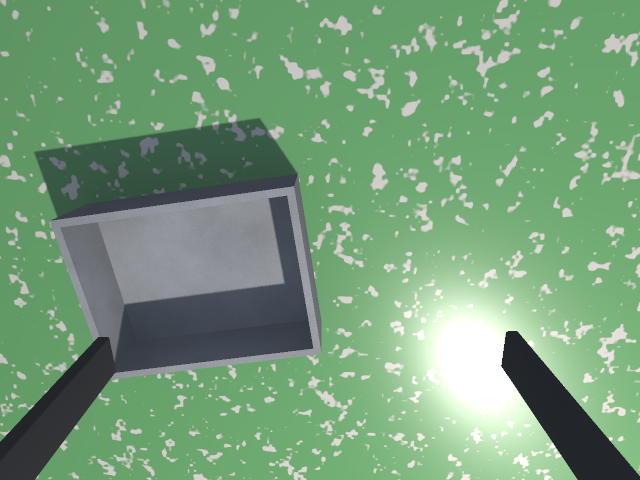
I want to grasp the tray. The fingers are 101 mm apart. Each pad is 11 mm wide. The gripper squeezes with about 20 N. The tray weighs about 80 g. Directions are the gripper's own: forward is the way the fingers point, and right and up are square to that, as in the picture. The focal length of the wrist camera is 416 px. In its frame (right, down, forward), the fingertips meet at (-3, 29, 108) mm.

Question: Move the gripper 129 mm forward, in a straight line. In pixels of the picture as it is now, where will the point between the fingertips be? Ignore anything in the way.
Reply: (314, 216)

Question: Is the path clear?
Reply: Yes

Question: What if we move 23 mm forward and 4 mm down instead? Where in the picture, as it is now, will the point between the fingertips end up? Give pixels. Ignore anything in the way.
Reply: (310, 319)

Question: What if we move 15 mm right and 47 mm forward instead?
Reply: (351, 275)

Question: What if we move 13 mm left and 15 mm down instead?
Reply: (259, 398)

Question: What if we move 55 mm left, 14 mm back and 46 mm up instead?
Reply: (14, 190)
